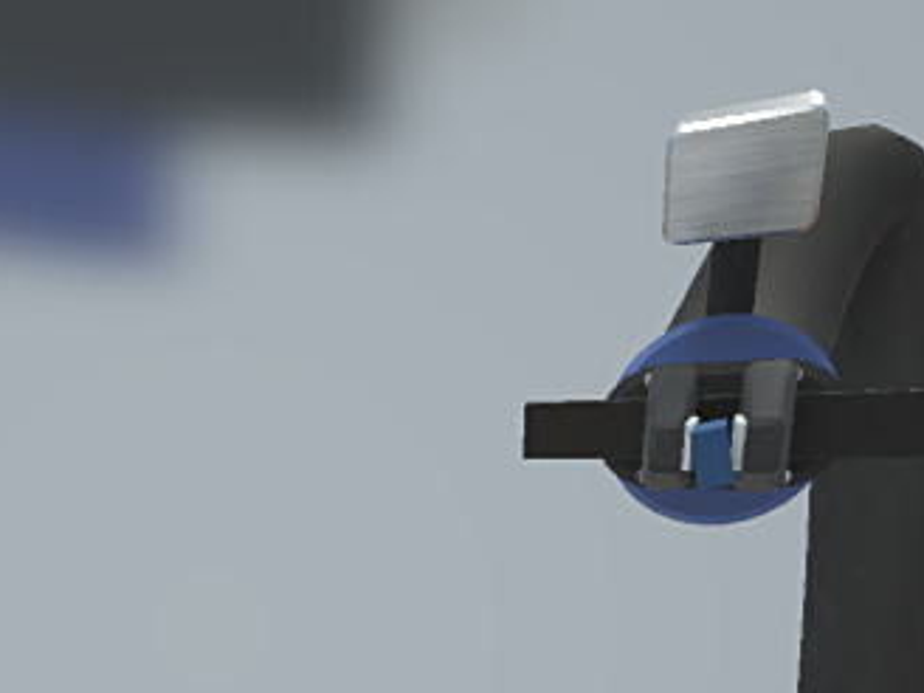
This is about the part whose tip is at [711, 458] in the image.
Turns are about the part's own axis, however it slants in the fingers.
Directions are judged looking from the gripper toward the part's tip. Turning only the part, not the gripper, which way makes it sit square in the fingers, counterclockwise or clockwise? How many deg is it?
counterclockwise, 13°
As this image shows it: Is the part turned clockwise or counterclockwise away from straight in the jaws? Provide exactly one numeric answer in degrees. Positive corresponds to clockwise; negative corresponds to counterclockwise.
-13
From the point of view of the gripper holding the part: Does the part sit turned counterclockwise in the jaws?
no
